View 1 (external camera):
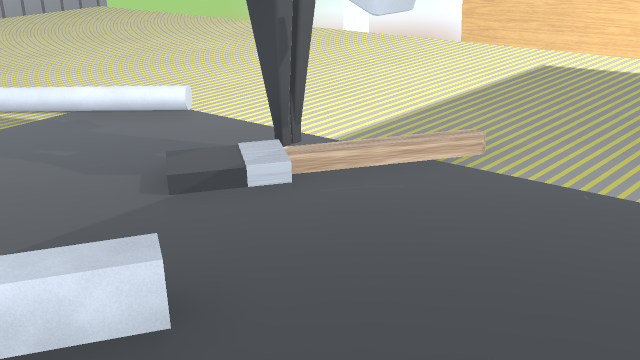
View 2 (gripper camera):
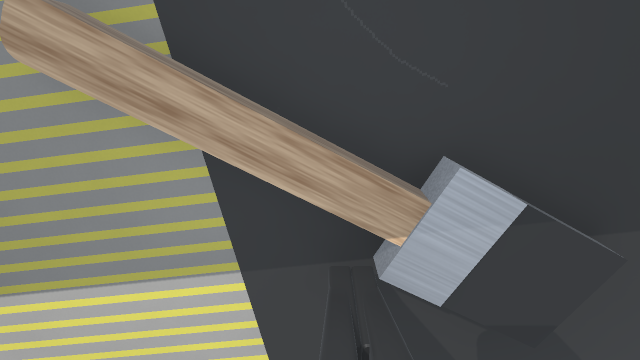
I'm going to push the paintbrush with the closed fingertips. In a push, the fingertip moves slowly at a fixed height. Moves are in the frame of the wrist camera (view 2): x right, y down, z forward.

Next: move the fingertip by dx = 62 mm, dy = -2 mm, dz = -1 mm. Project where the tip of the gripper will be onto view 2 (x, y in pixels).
(522, 270)

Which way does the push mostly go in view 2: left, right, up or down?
right

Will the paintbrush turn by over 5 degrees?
Yes.
